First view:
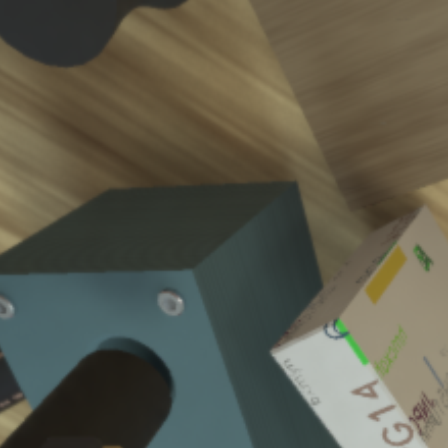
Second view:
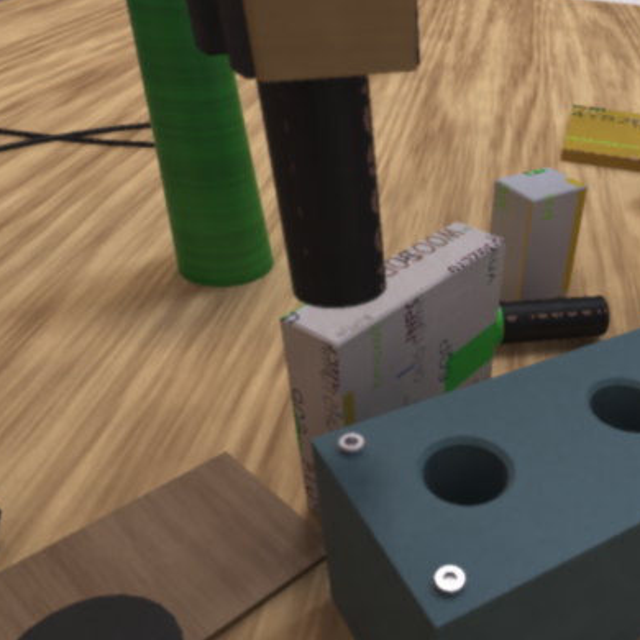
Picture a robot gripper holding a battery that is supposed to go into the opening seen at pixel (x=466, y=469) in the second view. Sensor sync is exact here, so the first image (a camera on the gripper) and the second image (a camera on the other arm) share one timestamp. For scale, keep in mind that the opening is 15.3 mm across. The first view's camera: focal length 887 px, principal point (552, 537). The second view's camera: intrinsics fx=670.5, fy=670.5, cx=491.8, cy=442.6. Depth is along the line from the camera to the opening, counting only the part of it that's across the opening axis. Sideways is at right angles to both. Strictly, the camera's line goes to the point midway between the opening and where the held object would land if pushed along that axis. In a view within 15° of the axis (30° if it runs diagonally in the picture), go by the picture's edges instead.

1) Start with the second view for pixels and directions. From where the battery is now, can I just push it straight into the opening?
Not yet. Tilt the battery's back end 4 deg right and 6 deg closer to the camera, pivoting on its tip. Shift the battery 20.6 mm right and 11.6 mm closer to the camera. Then guide it straight in.
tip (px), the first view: (124, 390)
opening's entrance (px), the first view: (130, 376)
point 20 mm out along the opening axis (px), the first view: (71, 432)
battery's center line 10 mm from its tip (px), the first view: (97, 424)
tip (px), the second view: (340, 290)
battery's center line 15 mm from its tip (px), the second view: (327, 191)
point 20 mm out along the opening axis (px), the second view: (473, 378)
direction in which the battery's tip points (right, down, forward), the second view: [-0.01, 0.80, 0.60]
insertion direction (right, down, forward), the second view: [-0.09, 0.73, 0.68]
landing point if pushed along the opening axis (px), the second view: (350, 425)
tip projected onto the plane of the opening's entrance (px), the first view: (206, 312)
